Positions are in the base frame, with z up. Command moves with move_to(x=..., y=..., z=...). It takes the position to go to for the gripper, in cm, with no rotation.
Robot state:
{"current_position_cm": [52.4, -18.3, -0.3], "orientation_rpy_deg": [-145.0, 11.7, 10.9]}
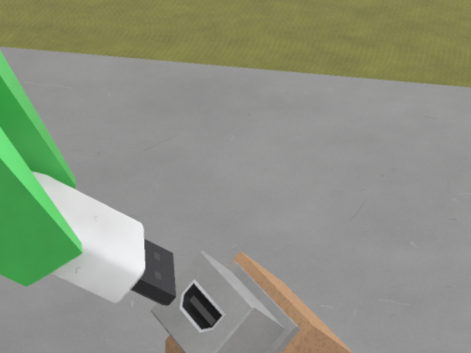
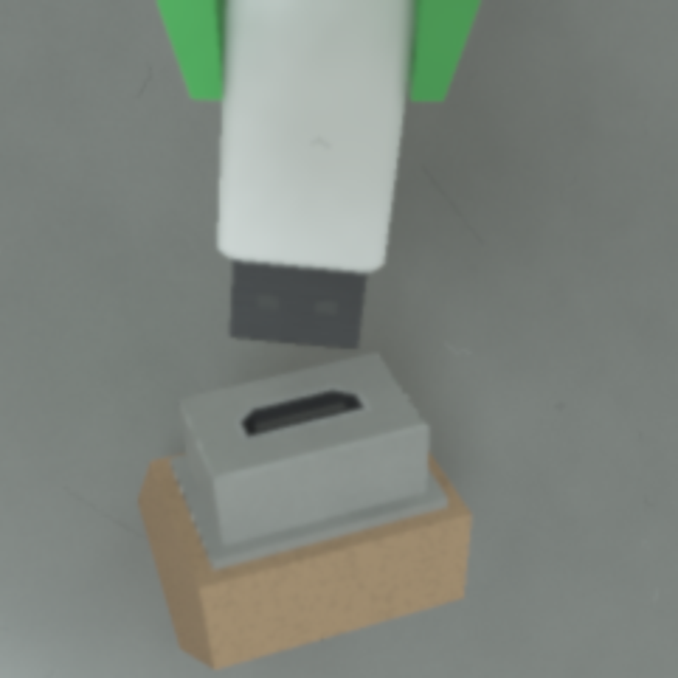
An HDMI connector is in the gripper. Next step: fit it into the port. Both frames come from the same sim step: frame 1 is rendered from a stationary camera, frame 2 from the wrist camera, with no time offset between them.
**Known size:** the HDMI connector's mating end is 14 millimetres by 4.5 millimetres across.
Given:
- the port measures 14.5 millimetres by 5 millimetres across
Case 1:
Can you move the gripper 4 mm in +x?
move_to(x=52.8, y=-18.3, z=-0.3)
